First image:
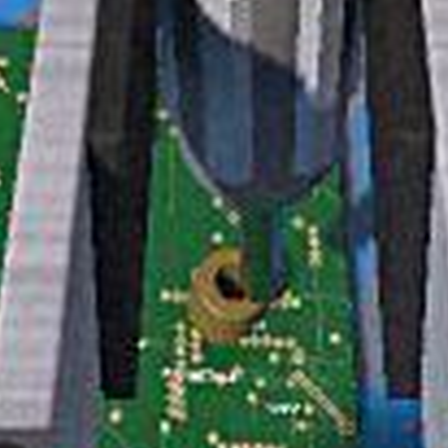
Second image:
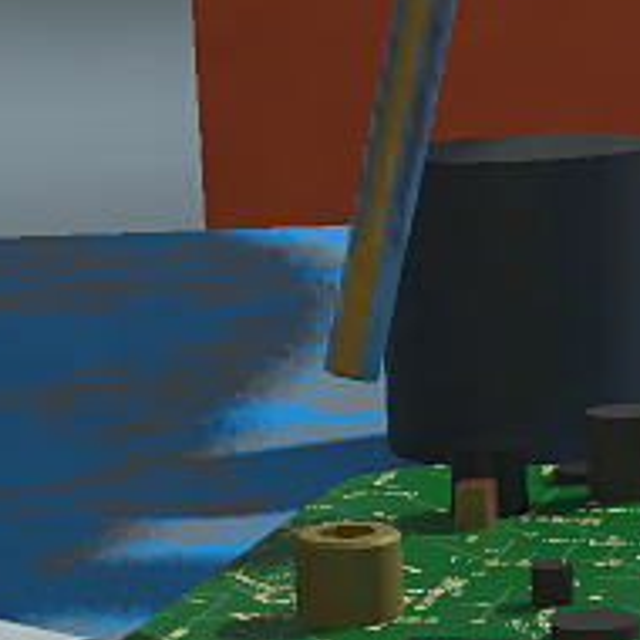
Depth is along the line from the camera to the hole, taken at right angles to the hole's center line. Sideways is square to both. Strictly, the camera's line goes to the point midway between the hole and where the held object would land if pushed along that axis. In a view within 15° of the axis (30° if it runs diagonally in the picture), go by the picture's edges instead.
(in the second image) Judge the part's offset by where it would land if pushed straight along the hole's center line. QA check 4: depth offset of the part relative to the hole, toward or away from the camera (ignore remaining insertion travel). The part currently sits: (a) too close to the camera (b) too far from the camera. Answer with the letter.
b
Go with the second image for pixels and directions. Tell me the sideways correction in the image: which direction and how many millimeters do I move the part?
Left, 0.8 mm
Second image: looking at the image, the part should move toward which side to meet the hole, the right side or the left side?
the left side
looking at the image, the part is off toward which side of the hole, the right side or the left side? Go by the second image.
the right side
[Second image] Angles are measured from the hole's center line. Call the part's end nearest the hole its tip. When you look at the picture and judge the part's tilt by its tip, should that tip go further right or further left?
The tip should go further right.
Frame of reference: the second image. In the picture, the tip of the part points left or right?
left
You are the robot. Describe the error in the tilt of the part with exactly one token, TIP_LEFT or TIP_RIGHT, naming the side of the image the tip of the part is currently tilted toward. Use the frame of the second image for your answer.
TIP_LEFT
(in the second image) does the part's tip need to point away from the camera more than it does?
yes
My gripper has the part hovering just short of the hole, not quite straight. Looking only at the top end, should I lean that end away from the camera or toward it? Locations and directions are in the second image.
Toward the camera.
